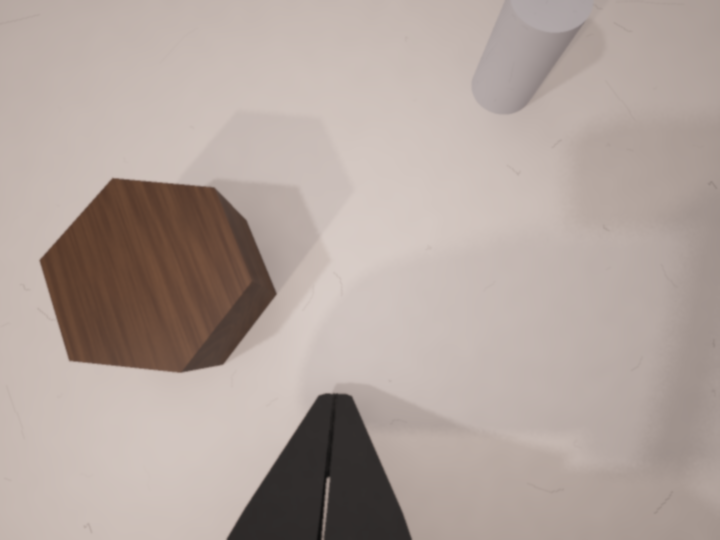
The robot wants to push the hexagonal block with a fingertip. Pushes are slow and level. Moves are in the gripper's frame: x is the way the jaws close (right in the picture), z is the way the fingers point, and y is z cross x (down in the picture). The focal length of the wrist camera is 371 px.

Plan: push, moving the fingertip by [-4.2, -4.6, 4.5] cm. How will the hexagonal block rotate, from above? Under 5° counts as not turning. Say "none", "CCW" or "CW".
CCW

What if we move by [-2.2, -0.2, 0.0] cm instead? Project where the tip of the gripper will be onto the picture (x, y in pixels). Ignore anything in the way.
[275, 391]
